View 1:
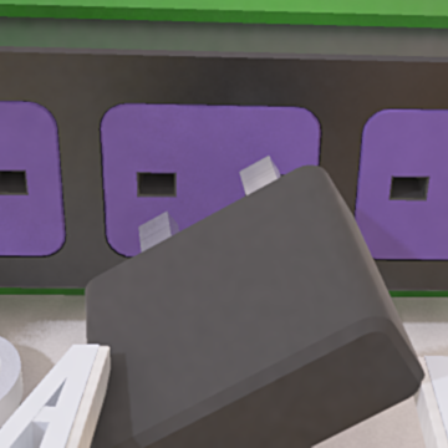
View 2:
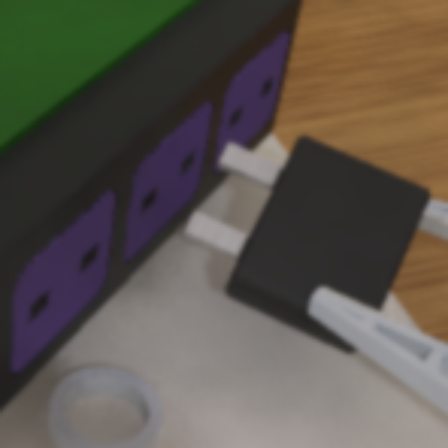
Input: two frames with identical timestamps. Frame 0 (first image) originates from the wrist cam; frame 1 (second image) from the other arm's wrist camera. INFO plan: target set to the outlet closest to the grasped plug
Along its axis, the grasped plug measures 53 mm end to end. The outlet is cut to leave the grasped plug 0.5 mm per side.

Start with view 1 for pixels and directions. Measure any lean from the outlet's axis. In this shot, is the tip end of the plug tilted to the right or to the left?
It's tilted to the left.

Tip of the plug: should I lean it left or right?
Right.

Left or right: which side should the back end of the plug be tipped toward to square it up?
Left

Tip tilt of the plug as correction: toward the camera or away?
As correction, the tip should be tilted 9.1° away from the camera.

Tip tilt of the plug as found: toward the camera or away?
As found, the tip is tilted 9.1° toward the camera.

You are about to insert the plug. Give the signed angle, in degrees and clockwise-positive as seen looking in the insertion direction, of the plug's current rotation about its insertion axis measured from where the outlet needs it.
-30.5°

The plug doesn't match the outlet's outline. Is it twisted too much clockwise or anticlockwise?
anticlockwise

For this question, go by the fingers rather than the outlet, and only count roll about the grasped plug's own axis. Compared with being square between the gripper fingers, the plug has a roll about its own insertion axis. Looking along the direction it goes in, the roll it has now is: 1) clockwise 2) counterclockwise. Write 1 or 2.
2

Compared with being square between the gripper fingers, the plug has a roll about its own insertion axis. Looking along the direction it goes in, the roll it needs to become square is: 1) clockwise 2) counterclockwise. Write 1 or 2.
1

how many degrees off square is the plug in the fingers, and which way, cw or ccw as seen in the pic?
29.2° ccw

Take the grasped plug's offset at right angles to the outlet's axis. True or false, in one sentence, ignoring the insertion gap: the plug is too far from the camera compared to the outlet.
False, it is not too far from the camera.
